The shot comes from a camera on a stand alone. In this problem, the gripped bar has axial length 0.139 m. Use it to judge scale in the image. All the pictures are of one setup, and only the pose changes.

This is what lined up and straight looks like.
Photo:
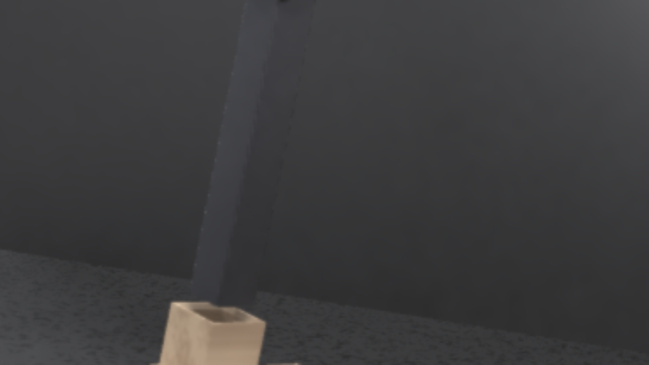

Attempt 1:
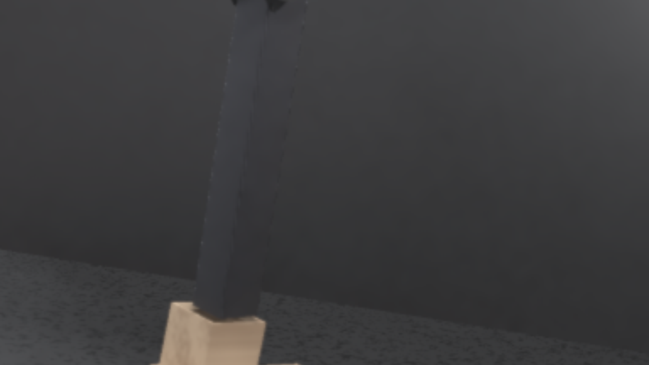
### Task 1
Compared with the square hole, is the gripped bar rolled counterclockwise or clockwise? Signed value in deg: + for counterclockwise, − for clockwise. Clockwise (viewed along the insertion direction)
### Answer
0.0

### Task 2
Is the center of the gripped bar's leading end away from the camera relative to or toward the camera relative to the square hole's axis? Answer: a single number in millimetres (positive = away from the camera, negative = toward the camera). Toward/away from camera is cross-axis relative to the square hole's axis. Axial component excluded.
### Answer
-0.8
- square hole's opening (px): [218, 312]
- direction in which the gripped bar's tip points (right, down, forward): [-0.15, 0.97, 0.18]

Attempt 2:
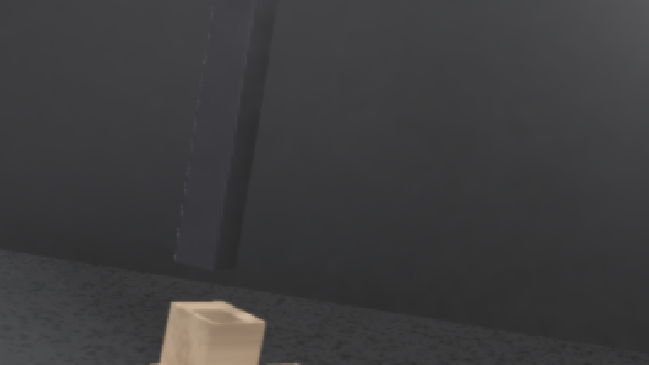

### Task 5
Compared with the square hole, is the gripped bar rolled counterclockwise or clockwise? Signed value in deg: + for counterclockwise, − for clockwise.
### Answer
20.3

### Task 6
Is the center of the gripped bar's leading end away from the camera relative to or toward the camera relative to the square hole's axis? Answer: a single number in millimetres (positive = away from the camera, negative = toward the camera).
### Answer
11.6
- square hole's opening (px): [218, 312]
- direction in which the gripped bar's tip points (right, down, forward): [-0.16, 0.98, 0.13]

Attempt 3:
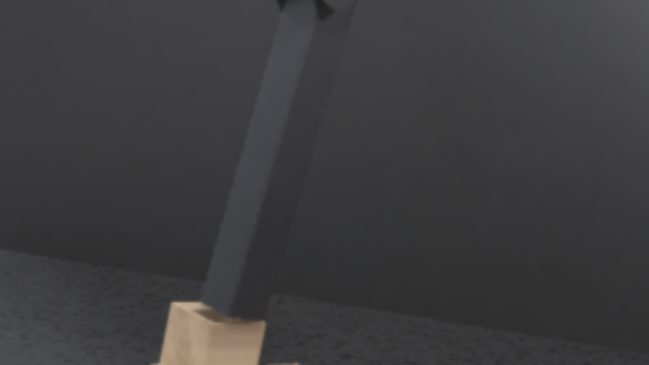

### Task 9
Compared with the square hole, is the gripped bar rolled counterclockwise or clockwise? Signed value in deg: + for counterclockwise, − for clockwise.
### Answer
0.0

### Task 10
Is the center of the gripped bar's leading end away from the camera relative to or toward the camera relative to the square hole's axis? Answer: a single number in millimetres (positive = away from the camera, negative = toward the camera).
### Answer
-3.8
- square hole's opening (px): [218, 312]
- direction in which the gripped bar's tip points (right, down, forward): [-0.28, 0.96, 0.10]

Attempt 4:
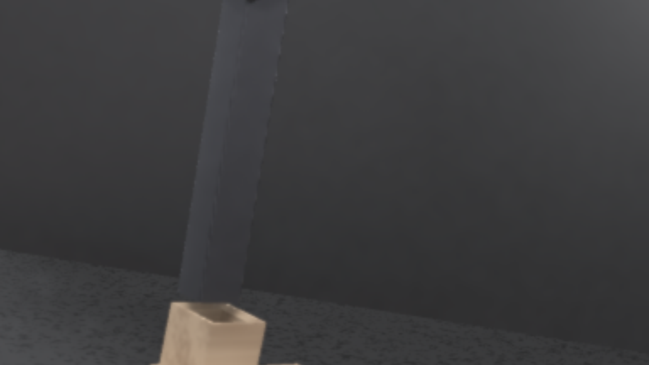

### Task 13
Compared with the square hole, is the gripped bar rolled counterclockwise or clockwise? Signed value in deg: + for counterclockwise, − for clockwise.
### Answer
-9.0

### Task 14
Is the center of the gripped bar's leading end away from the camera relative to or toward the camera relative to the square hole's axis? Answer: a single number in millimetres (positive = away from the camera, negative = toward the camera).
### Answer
5.6
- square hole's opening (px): [218, 312]
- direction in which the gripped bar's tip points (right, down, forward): [-0.16, 0.98, 0.11]

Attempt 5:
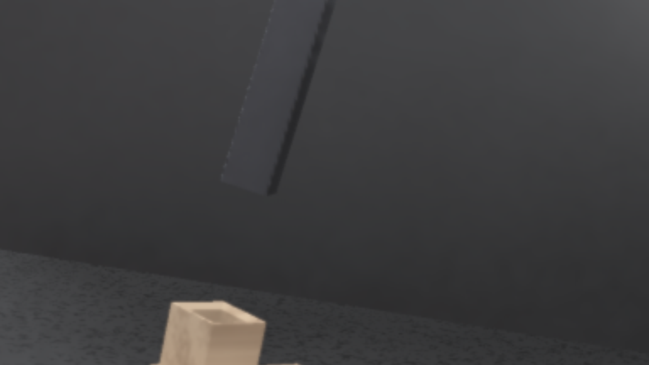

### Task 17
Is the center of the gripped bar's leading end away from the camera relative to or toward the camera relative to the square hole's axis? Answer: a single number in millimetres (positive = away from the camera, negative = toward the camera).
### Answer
-0.9
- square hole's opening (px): [218, 312]
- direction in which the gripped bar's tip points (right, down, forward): [-0.29, 0.95, 0.14]
